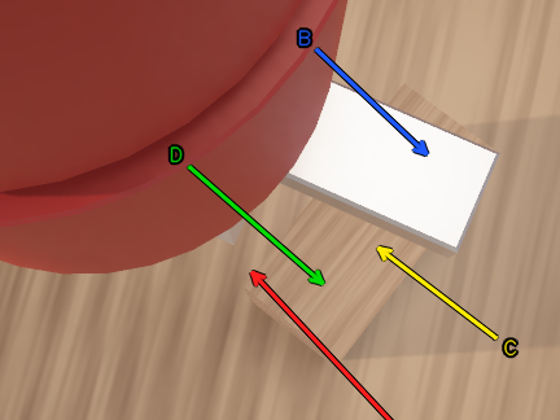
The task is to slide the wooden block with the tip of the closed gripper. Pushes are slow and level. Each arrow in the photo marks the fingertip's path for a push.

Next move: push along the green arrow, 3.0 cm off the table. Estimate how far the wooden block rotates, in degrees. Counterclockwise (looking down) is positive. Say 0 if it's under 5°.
37
